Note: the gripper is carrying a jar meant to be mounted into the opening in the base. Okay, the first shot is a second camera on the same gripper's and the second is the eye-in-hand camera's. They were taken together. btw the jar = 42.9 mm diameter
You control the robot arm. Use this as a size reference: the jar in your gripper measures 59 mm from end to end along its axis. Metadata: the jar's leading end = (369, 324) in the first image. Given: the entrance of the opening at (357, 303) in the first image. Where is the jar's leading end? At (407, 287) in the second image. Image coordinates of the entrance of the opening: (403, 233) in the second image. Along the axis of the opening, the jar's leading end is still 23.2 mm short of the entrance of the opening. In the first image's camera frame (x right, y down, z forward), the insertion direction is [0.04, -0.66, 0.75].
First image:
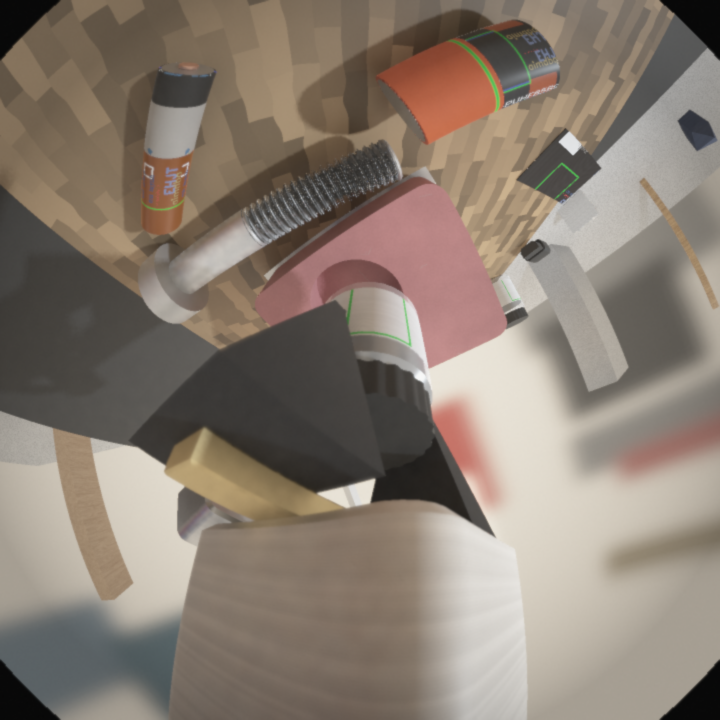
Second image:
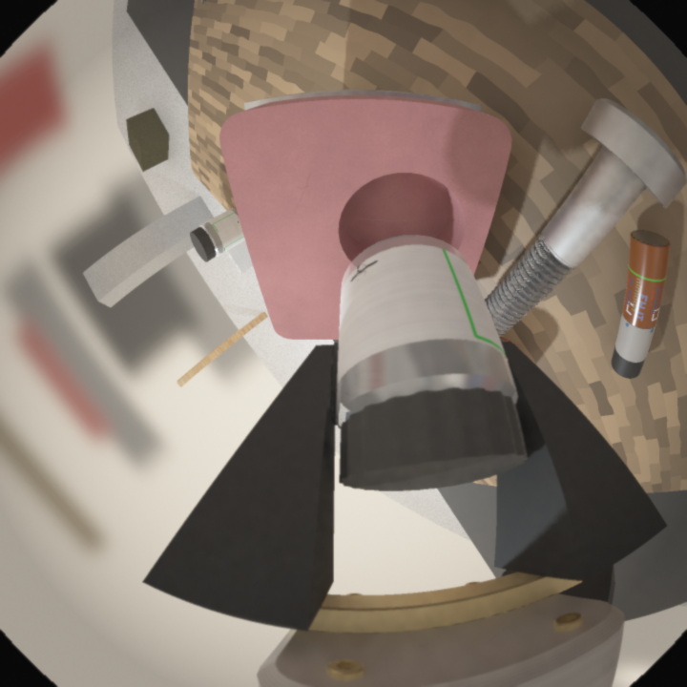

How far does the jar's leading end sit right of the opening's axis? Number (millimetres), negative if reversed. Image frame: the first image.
6

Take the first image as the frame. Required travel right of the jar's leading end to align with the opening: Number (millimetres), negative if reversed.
-6

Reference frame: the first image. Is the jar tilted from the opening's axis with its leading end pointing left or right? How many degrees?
0 degrees

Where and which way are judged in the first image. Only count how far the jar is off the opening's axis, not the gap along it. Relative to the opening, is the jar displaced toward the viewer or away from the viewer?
Toward the viewer

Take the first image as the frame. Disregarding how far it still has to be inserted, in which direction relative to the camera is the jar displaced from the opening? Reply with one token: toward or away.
toward

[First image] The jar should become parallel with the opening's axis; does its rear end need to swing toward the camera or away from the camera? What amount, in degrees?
0 degrees
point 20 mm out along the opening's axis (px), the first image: (354, 325)
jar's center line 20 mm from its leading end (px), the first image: (367, 353)
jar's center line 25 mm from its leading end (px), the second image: (418, 350)
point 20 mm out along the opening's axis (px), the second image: (411, 265)
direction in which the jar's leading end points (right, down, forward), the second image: [0.02, -0.80, 0.60]
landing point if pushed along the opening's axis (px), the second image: (398, 248)
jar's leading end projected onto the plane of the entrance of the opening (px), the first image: (369, 298)

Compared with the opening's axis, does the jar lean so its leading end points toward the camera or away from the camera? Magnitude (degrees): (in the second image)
0 degrees

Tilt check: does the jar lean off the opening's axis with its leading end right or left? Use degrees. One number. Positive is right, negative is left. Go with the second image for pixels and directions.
0
